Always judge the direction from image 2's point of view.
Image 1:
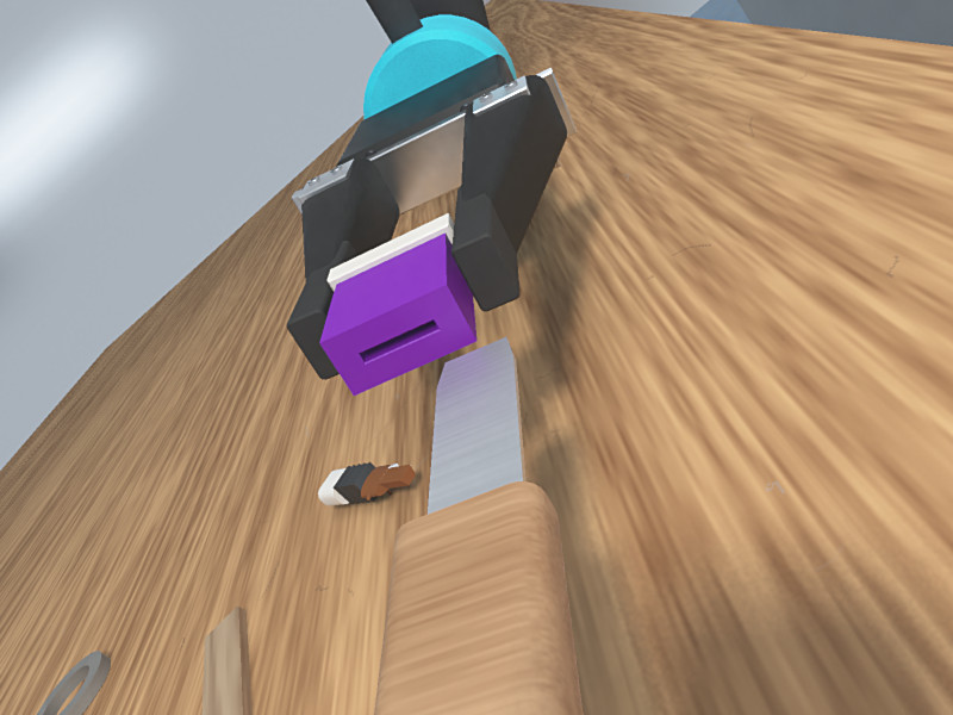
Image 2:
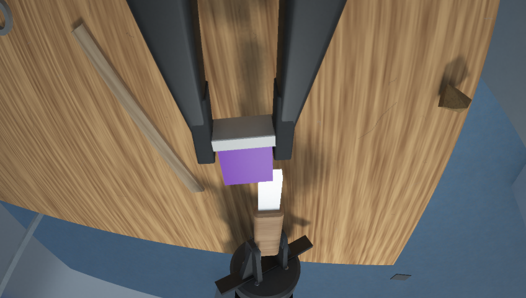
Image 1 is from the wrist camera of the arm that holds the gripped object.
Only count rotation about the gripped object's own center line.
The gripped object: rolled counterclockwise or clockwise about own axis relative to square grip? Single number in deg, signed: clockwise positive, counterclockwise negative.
26
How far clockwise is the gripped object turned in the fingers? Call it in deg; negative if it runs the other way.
26
